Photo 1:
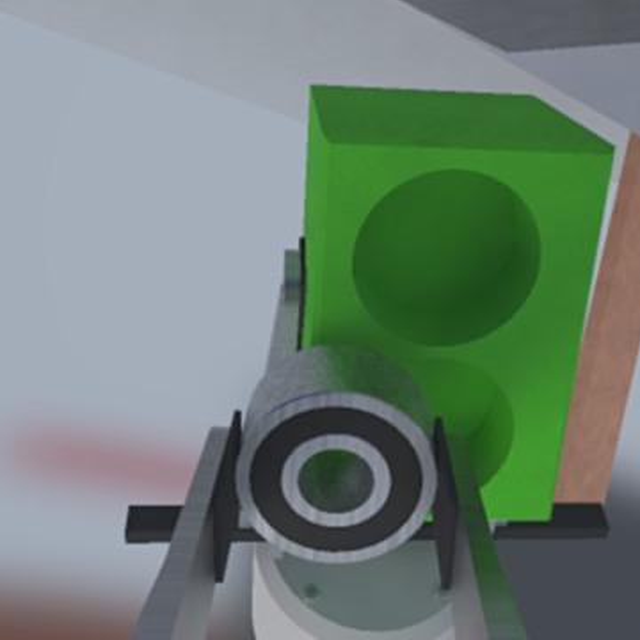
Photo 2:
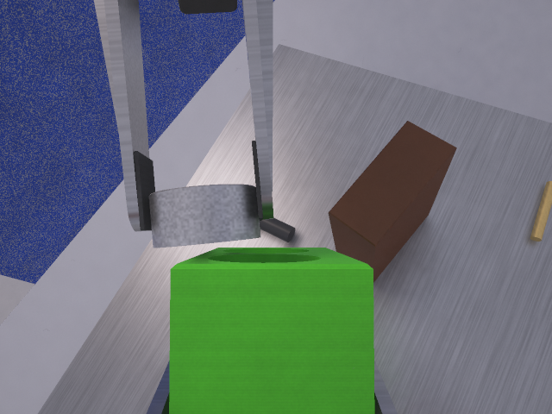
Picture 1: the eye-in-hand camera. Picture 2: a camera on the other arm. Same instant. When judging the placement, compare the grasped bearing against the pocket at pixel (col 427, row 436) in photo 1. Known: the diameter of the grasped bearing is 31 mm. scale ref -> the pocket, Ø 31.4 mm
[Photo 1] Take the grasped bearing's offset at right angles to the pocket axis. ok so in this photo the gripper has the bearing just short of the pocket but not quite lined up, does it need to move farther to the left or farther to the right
farther to the right
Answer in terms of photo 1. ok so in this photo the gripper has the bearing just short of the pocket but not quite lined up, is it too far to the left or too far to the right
too far to the left
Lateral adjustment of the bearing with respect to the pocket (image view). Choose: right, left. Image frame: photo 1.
Right
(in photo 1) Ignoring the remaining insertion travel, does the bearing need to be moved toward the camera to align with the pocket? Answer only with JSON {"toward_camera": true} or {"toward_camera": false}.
{"toward_camera": false}
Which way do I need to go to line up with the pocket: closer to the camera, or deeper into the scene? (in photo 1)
Deeper into the scene.
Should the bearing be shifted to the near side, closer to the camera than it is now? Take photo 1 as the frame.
No
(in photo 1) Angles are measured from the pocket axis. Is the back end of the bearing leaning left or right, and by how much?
Left, 5°
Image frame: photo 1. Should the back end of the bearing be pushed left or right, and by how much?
Right, 5°
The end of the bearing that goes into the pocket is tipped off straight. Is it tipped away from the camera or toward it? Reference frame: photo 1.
away
